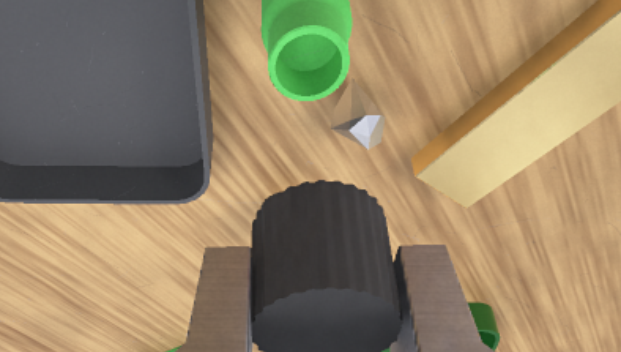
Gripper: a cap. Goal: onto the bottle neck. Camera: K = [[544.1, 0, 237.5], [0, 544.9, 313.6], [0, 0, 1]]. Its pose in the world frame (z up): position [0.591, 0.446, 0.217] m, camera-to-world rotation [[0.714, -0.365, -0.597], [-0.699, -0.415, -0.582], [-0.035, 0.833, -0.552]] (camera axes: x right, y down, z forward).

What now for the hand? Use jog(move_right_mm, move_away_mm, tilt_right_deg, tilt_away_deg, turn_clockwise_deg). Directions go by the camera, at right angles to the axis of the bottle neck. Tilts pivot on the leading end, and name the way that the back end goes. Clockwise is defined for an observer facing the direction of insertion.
jog(0.2, 0.0, 0, 0, 0)
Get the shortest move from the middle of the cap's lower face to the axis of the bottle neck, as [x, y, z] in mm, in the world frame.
[0.2, -0.1, 0.0]
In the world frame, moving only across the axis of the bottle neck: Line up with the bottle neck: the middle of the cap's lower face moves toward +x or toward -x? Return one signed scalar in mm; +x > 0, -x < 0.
0.2
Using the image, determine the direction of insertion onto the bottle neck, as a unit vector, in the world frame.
[0.00, 0.00, -1.00]
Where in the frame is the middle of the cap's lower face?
(317, 230)
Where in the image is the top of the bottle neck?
(308, 66)
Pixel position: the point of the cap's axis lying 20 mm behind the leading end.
(323, 314)
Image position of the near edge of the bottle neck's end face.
(306, 28)
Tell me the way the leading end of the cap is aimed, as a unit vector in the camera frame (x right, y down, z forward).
[0.03, -0.83, 0.55]
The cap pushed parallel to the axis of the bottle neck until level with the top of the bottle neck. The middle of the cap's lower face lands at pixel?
(307, 66)
